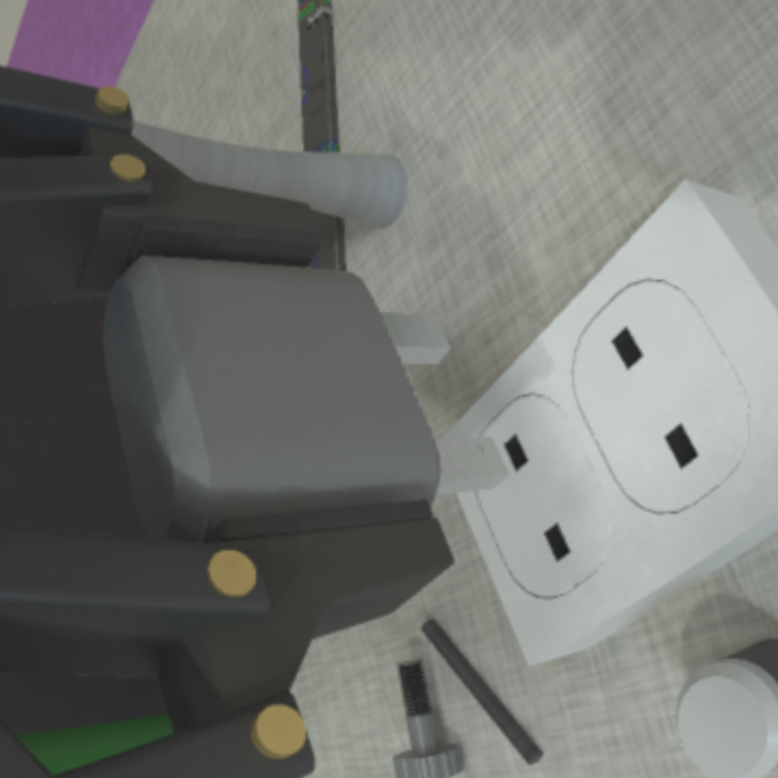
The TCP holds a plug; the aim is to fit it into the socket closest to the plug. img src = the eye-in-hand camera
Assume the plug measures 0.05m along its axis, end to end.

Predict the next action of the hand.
It's lined up and straight, so guide it straight in.
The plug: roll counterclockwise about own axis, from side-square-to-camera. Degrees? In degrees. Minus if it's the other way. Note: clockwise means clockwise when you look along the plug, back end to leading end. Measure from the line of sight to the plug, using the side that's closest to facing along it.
34
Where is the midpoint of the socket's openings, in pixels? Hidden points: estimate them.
[653, 395]
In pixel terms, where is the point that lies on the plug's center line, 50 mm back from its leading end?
[137, 403]
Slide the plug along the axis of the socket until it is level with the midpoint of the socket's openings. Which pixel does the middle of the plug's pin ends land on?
[652, 397]
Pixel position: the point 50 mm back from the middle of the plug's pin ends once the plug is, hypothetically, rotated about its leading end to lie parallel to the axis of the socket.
[137, 402]
